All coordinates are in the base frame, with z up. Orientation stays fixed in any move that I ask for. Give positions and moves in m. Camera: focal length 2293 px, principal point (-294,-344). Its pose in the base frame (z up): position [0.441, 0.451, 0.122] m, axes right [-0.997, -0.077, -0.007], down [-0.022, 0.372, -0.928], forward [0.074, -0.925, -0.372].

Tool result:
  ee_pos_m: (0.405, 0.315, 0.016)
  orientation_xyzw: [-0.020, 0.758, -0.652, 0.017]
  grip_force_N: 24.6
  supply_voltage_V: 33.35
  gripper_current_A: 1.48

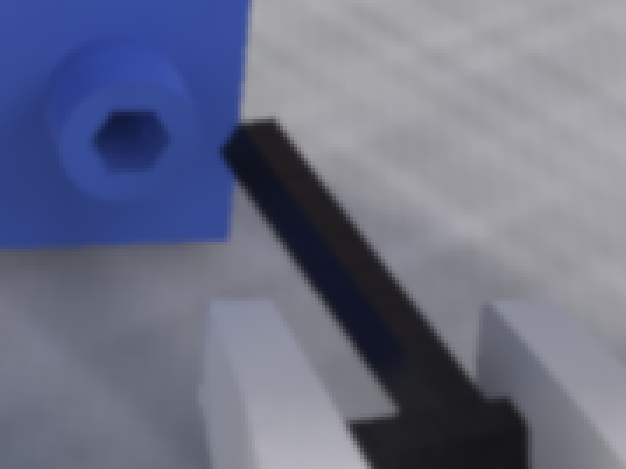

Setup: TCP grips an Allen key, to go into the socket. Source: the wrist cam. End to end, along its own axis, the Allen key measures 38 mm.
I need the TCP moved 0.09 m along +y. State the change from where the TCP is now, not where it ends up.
(0.000, 0.090, 0.000)
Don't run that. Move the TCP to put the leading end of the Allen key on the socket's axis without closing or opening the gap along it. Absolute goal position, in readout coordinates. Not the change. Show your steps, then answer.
Now at (0.405, 0.315, 0.016)
Move by (0.010, 0.001, 0.000)
x: 0.405 + 0.010 = 0.415
y: 0.315 + 0.001 = 0.316
z: 0.016 + 0.000 = 0.016
Answer: (0.415, 0.316, 0.016)
